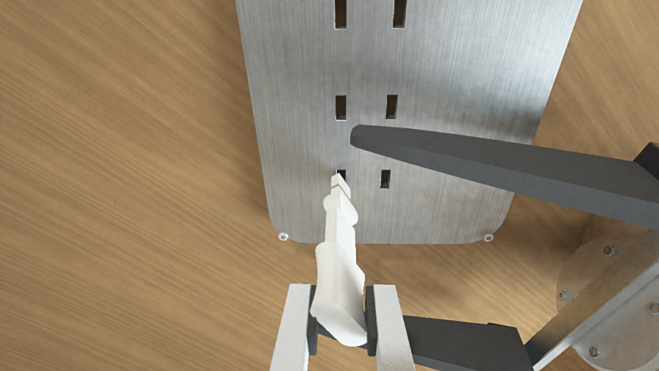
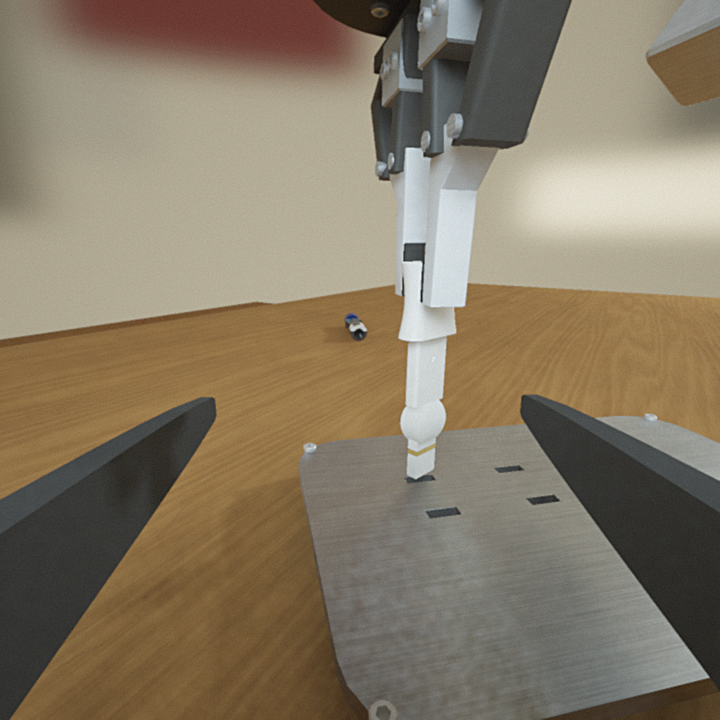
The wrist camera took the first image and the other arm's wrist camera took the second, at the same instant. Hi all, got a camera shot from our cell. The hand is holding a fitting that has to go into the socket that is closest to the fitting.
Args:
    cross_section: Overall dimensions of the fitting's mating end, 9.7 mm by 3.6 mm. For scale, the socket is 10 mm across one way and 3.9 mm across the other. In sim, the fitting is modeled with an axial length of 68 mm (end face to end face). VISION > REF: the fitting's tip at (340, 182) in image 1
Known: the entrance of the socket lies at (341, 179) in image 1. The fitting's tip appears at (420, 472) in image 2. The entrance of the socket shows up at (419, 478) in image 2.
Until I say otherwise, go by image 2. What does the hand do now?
Roll the fitting 31 degrees clockwise, as seen from its rear end. Then guide it straight in.
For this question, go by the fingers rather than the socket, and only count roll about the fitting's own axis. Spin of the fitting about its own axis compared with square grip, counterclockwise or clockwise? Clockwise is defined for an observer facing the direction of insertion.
counterclockwise
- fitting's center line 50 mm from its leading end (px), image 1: (340, 272)
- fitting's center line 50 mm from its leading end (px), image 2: (428, 324)
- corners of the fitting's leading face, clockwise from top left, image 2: (407, 475), (424, 465), (433, 469), (415, 479)
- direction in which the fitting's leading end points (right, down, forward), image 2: [-0.01, 0.96, 0.26]
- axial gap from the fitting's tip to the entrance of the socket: 2 mm
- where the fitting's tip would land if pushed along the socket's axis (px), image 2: (420, 478)
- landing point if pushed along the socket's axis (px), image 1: (340, 179)
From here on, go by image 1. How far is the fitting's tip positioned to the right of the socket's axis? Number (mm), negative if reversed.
0
